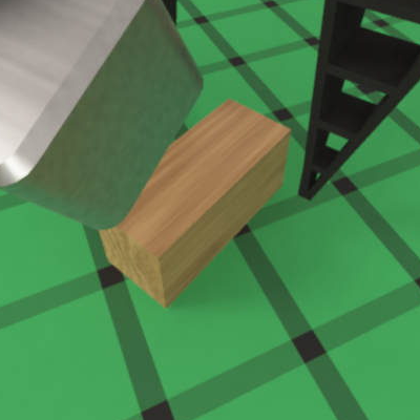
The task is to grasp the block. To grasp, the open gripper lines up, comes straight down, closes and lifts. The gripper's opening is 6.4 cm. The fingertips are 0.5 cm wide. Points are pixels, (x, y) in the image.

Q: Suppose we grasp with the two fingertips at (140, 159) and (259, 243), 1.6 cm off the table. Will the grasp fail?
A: No.
